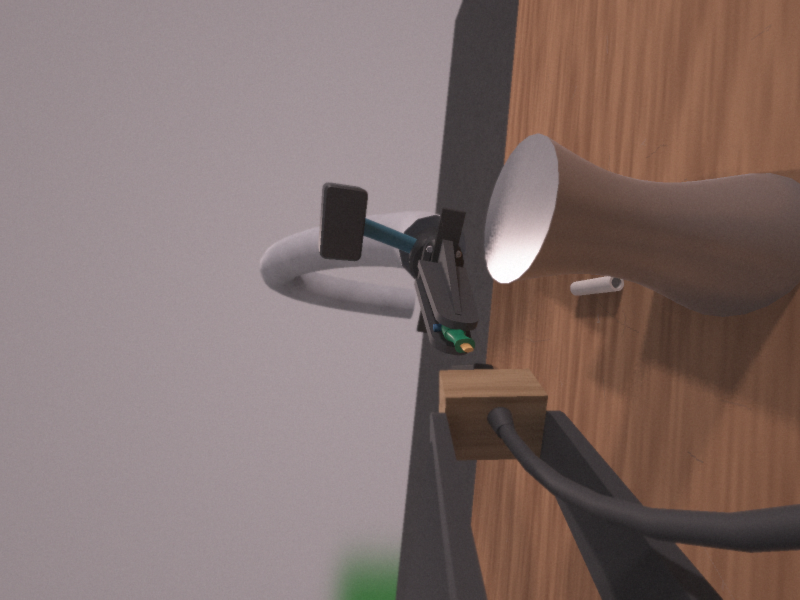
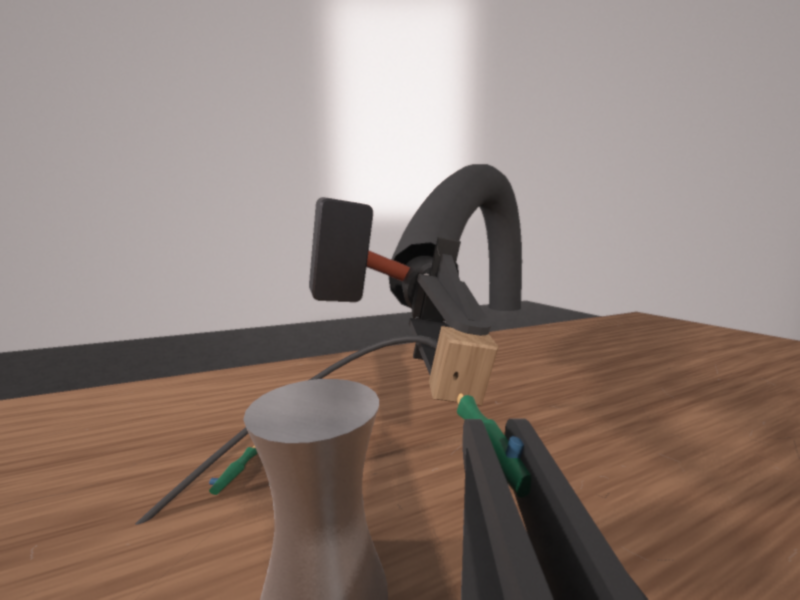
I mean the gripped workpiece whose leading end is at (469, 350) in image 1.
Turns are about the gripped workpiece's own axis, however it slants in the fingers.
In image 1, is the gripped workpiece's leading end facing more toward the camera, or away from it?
Toward
